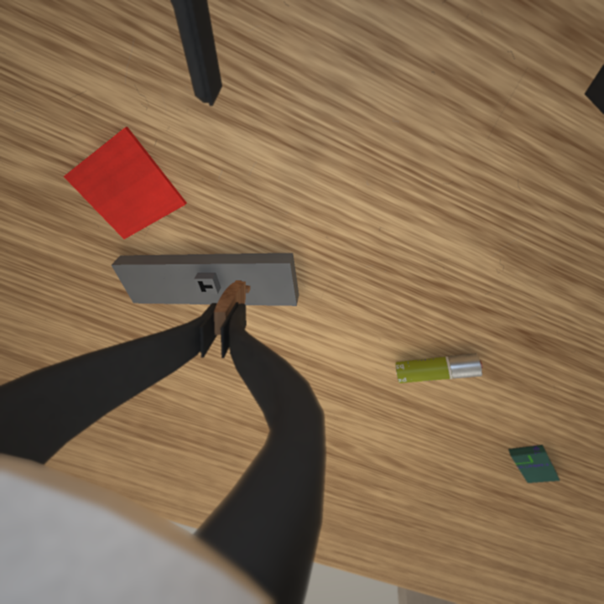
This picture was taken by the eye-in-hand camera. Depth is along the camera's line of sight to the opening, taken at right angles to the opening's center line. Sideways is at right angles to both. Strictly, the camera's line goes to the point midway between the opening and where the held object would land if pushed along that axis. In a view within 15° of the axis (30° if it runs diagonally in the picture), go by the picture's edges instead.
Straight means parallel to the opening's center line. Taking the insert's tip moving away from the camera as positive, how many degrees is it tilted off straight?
28°
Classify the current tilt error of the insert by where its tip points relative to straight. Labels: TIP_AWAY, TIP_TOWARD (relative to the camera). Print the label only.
TIP_AWAY
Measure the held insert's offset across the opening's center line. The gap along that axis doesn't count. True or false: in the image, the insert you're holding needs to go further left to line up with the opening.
True
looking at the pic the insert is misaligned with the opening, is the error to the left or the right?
to the right
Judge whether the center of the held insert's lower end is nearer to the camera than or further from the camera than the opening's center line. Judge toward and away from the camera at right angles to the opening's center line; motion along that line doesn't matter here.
nearer
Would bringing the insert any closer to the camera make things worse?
Yes
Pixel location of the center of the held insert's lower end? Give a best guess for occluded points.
(243, 287)
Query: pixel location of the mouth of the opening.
(206, 286)
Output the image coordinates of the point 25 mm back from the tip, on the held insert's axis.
(235, 299)
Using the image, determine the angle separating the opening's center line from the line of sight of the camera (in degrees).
46
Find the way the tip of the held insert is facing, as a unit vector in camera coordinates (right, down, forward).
[-0.01, -0.25, 0.97]
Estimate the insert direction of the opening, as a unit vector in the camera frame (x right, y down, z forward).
[0.15, -0.65, 0.74]
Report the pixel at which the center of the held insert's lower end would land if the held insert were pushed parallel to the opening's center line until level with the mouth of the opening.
(246, 279)
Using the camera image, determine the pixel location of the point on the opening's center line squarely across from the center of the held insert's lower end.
(202, 293)
